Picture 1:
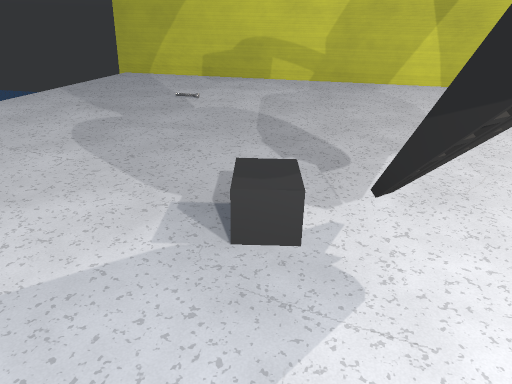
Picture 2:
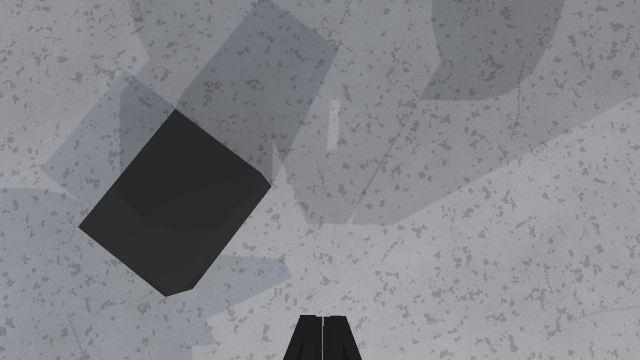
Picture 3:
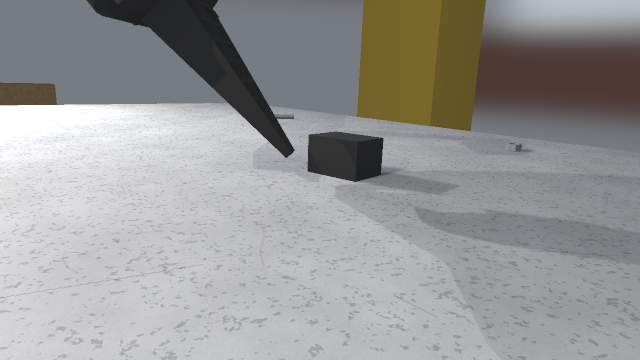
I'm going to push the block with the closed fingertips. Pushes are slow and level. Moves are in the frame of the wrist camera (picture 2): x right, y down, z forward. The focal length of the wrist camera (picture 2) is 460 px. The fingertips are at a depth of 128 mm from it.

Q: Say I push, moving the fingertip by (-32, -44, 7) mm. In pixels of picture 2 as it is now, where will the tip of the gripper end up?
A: (213, 165)

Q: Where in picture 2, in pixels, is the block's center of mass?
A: (184, 204)

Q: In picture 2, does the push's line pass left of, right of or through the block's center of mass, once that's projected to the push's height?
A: Right of it

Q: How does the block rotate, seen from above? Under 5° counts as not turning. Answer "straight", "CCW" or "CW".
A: CCW
